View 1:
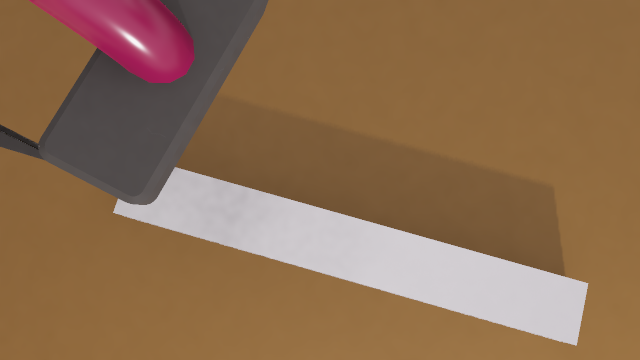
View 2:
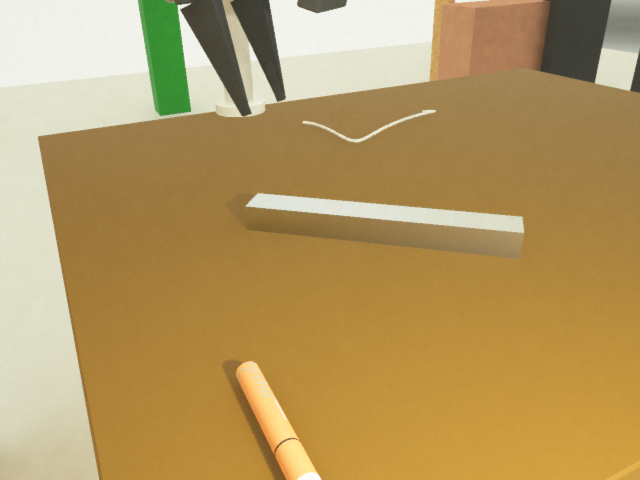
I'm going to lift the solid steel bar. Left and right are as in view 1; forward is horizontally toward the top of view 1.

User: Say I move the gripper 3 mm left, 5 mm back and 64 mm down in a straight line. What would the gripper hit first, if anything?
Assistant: Nothing
